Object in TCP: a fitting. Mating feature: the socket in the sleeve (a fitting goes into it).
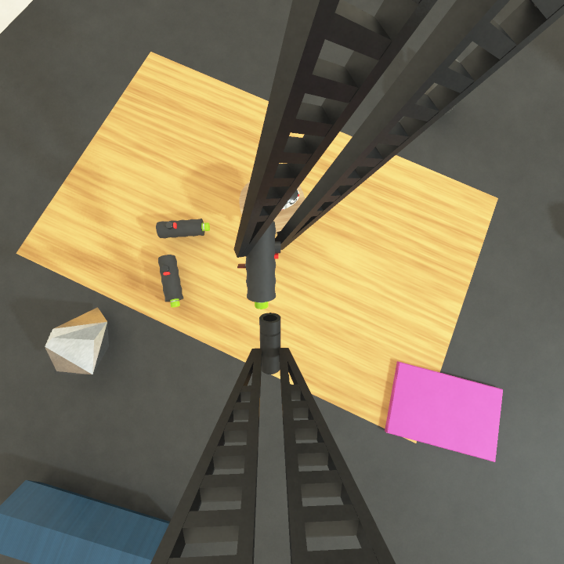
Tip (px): [261, 306]
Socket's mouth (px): [270, 317]
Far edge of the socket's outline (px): [269, 314]
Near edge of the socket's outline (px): [270, 321]
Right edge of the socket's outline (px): [277, 317]
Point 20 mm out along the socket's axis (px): [269, 276]
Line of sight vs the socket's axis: 62°
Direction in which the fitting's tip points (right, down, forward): [-0.01, 0.93, 0.36]
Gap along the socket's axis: 5.3 mm
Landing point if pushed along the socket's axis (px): [261, 316]
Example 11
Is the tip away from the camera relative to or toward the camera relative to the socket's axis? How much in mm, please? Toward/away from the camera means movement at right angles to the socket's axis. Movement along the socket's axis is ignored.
Away, 1.3 mm
